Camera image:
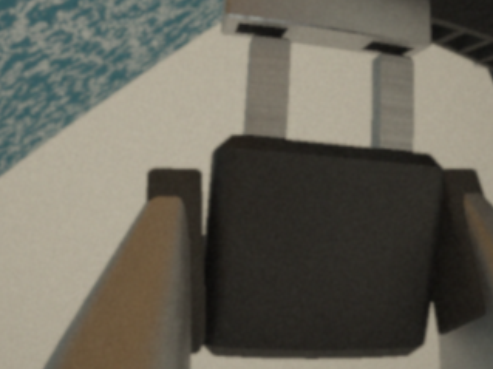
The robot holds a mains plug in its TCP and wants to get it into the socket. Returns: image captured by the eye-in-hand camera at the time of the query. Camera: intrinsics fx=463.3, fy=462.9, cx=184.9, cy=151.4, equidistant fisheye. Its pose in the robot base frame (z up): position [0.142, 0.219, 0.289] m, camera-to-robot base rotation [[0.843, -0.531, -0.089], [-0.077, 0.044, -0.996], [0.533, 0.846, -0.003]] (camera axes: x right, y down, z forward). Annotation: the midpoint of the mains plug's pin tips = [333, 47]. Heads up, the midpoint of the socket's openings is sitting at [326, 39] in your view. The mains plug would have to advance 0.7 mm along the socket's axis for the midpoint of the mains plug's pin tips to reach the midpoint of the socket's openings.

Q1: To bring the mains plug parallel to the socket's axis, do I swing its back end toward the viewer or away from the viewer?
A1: away
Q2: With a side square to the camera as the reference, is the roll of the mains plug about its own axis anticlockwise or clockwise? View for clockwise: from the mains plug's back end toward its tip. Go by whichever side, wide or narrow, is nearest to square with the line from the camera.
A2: clockwise
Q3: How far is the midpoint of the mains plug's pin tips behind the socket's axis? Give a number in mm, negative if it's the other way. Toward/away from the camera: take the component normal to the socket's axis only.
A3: 2
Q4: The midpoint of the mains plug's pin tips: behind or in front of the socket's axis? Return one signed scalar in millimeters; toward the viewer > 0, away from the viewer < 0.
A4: -2
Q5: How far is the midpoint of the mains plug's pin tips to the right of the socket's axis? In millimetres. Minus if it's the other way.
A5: 1
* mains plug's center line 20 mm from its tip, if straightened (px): [327, 167]
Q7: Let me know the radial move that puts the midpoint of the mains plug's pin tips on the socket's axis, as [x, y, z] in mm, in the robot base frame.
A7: [-1.2, 1.8, -1.1]
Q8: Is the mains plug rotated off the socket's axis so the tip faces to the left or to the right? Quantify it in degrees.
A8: 1 degree left
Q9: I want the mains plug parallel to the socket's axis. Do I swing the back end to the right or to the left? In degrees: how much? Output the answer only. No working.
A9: 1 degree left
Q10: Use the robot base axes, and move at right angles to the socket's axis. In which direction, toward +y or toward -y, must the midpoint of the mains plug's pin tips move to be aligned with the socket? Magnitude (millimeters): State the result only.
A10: 2 mm +y
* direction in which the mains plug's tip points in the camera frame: [0.09, -0.99, 0.09]
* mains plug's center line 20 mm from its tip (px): [329, 167]
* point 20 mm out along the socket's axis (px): [320, 161]
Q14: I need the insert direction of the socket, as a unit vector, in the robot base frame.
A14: [0.60, -0.09, -0.79]
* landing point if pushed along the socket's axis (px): [333, 43]
